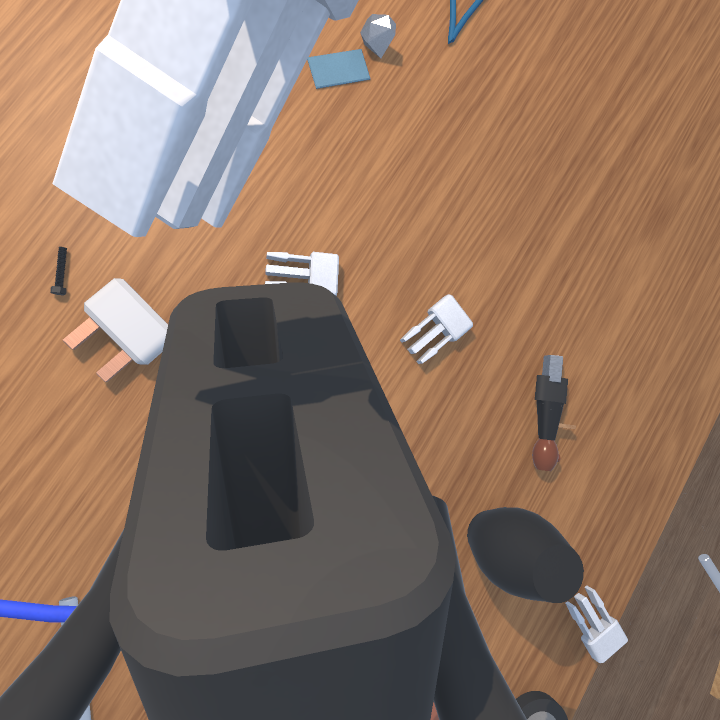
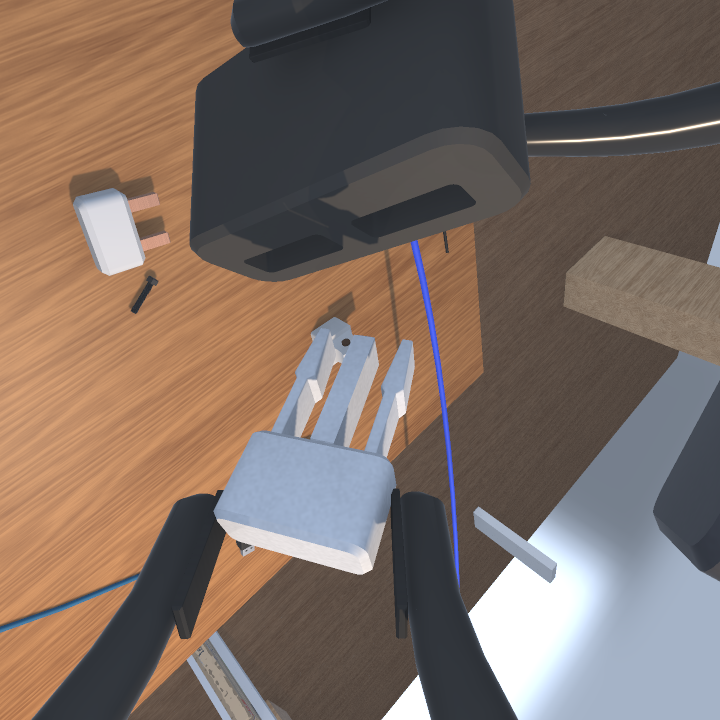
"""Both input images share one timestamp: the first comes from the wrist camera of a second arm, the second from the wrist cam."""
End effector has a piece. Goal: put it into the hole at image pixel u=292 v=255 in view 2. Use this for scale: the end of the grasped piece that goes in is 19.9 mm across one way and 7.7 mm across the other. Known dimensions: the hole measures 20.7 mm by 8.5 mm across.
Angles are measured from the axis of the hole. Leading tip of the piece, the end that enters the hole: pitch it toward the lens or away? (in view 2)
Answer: Toward the lens

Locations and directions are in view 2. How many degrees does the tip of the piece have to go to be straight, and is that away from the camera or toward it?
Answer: 26°, toward the camera

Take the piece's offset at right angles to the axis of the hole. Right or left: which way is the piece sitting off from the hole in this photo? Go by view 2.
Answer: right

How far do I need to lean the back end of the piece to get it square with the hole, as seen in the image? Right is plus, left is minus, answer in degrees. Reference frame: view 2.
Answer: 20°

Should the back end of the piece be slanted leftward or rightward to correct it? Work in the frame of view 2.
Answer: It should be slanted rightward.

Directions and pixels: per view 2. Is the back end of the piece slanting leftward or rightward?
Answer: It slants leftward.

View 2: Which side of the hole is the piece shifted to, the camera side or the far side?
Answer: The camera side, 2.3 mm.

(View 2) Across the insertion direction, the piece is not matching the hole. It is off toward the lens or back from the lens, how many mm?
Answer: Toward the lens, 2.3 mm.

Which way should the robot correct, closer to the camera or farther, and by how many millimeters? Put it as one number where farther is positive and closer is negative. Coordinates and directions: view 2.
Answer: +2.3 mm

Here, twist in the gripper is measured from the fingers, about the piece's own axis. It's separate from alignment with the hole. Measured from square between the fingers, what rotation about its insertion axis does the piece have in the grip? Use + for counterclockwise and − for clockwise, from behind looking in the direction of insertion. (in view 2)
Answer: 6°

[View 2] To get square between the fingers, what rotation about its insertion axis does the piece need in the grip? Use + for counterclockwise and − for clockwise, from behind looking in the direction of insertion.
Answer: -6°

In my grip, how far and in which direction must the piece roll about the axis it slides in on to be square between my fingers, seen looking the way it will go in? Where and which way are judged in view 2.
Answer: 6° clockwise

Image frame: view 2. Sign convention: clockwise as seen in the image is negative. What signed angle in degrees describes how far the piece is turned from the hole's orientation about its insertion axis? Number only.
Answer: -24
